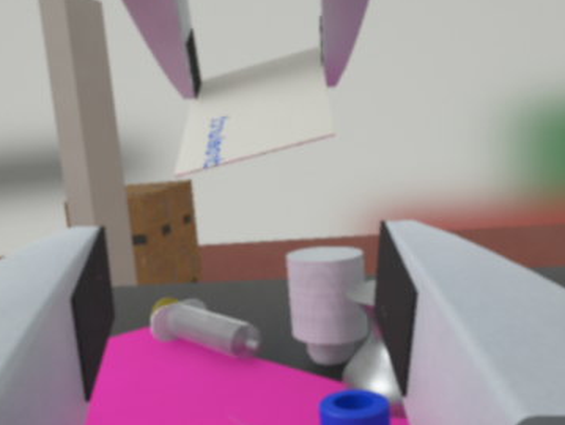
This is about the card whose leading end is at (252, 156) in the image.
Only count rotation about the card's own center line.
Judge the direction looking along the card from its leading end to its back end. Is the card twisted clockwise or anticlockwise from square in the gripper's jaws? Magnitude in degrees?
anticlockwise, 10°
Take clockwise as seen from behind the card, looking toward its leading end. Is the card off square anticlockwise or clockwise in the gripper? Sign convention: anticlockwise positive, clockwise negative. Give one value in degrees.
-10
